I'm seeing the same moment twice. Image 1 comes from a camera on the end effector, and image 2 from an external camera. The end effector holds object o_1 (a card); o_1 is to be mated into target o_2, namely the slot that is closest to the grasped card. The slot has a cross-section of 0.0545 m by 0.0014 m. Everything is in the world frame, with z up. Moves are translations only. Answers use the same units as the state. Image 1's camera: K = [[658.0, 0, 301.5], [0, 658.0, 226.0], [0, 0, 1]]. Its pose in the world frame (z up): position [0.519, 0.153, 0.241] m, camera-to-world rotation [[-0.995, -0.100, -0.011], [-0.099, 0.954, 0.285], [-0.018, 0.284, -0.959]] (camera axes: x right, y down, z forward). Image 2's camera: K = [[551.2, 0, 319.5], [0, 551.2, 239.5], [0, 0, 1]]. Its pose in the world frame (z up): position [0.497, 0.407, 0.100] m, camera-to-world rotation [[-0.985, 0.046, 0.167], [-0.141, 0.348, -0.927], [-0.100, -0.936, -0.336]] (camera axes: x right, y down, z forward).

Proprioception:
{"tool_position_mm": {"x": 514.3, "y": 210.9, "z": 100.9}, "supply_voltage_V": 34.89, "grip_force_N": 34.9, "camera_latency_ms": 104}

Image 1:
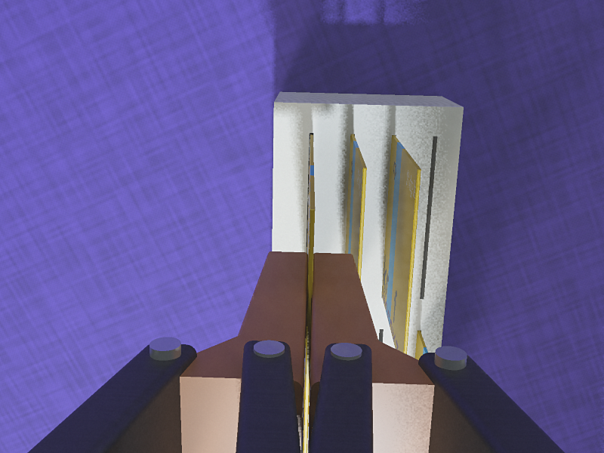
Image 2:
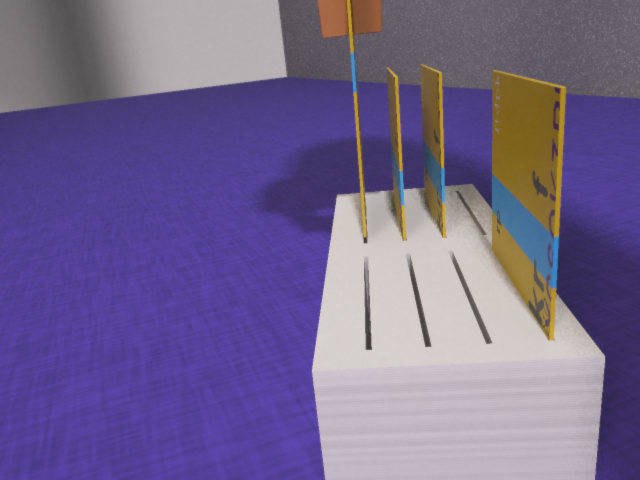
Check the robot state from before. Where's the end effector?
{"x": 514.3, "y": 210.9, "z": 100.9}

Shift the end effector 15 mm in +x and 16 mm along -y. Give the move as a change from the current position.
{"x": 15.0, "y": -16.0, "z": 0.0}

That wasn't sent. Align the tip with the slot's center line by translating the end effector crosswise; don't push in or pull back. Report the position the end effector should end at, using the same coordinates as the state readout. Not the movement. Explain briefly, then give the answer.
Now at {"x": 514.3, "y": 210.9, "z": 100.9}
Move by {"x": 0.1, "y": 0.0, "z": 0.0}
x: 514.3 + 0.1 = 514.4
y: 210.9 + 0.0 = 210.9
z: 100.9 + 0.0 = 100.9
=> {"x": 514.4, "y": 210.9, "z": 100.9}
